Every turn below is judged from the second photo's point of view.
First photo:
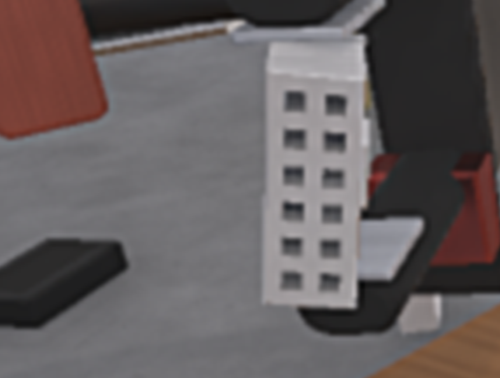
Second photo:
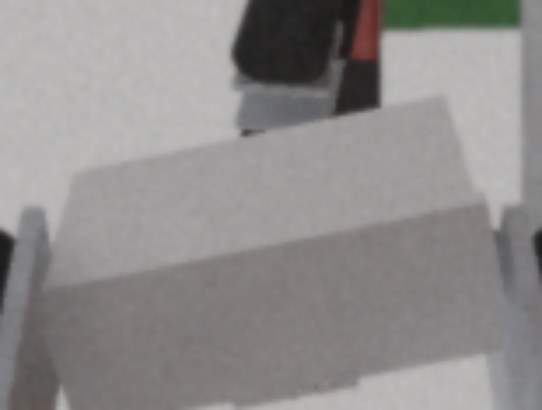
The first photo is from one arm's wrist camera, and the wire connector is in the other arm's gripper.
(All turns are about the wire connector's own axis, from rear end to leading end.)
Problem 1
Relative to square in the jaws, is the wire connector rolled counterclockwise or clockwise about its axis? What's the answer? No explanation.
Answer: counterclockwise

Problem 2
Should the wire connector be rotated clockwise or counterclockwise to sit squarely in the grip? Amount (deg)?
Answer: clockwise, 13°

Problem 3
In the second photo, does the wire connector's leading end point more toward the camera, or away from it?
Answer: away
